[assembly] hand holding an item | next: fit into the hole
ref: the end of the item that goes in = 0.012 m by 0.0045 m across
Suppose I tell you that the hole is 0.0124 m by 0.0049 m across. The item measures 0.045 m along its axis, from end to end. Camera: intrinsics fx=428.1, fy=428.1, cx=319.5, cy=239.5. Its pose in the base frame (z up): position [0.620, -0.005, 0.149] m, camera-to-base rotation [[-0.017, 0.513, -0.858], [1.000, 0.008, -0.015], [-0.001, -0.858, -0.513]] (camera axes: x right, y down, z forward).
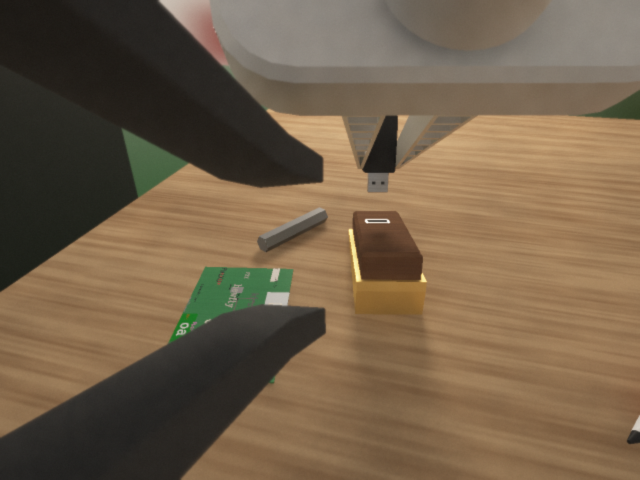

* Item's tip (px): (377, 191)
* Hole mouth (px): (377, 221)
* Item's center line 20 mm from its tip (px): (378, 157)
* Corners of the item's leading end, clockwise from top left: (366, 190), (386, 191), (387, 192), (367, 192)
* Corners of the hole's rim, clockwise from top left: (366, 220), (386, 220), (388, 222), (367, 222)
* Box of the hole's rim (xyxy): [366, 220, 388, 222]
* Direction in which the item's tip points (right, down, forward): [-0.01, 0.95, 0.31]
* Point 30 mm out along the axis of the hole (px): (379, 172)
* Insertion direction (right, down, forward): [0.00, 0.94, 0.34]
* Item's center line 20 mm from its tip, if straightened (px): (378, 158)
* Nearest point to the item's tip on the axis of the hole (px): (378, 191)
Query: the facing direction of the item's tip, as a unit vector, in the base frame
[0.22, -0.01, -0.97]
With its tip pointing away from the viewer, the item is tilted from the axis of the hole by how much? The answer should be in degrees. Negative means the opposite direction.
-2
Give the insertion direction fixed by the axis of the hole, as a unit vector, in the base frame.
[0.19, 0.00, -0.98]
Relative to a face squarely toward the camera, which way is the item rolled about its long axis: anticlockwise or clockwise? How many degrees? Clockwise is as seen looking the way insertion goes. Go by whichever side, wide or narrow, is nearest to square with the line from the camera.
Anticlockwise, 8°
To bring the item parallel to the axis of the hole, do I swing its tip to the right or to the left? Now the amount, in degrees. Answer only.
0°
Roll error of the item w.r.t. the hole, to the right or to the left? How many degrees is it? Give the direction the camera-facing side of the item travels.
Right, 1°
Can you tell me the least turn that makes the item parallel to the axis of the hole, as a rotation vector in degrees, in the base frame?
[0, 2, 0]
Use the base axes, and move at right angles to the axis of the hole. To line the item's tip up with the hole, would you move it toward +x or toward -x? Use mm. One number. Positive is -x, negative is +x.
0
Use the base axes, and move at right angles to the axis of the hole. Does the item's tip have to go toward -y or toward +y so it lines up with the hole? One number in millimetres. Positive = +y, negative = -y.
1
